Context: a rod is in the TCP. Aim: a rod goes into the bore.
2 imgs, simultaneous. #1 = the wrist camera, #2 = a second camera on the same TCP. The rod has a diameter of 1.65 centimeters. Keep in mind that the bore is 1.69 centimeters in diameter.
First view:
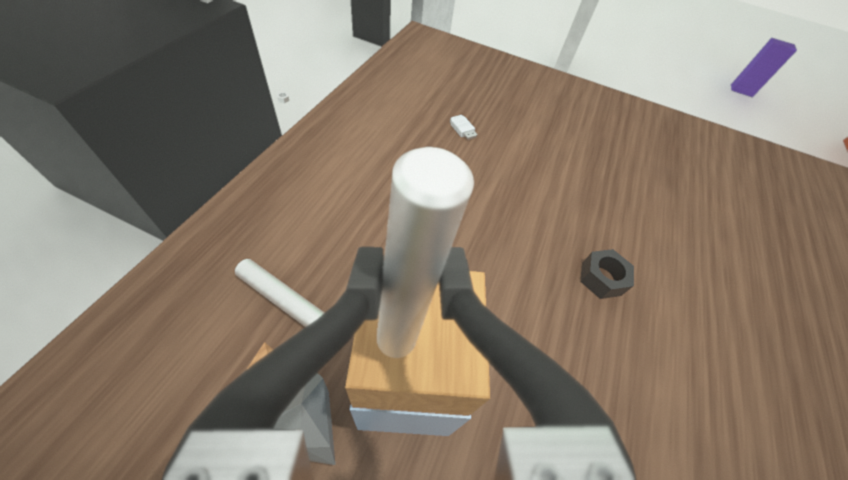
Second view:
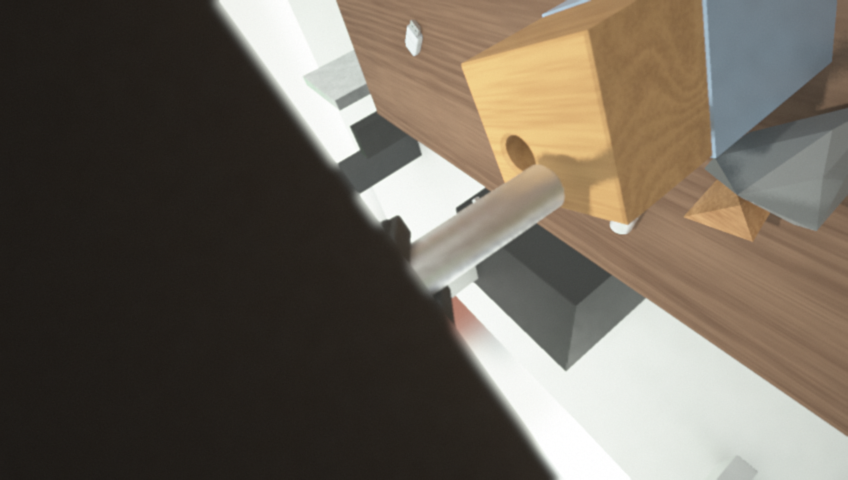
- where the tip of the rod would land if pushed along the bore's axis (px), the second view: (568, 169)
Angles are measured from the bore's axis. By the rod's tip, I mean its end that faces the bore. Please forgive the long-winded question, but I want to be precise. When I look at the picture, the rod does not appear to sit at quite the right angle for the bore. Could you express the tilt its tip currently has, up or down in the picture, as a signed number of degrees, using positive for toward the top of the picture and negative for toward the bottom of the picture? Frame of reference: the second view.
-2.2°
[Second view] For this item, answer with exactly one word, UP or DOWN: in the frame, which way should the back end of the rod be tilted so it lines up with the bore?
DOWN
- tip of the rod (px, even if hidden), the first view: (396, 339)
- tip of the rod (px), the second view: (548, 184)
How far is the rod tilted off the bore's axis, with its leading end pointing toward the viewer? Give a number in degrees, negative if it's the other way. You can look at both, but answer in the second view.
-0.9
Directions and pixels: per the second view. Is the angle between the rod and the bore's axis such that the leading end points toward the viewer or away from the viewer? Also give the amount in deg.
away, 0.9°
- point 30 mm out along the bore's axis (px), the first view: (411, 263)
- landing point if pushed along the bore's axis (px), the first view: (395, 346)
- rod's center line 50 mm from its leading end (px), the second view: (427, 264)
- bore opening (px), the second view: (517, 155)
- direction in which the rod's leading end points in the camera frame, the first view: [-0.15, 0.57, 0.81]
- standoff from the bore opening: 10 mm
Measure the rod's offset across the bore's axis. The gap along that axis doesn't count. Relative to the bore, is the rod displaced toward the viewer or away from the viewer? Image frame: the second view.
Toward the viewer
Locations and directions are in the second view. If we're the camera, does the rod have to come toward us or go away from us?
away from us
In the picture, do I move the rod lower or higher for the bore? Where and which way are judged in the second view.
Move it higher in the picture.
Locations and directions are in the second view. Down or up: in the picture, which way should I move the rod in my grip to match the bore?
up
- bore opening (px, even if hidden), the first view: (407, 294)
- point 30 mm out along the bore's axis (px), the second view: (459, 195)
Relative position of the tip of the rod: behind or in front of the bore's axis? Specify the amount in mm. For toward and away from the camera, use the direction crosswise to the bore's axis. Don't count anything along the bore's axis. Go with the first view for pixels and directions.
in front, 26 mm
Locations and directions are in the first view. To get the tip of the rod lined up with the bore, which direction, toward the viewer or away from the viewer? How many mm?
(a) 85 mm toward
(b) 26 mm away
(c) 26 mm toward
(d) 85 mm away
b
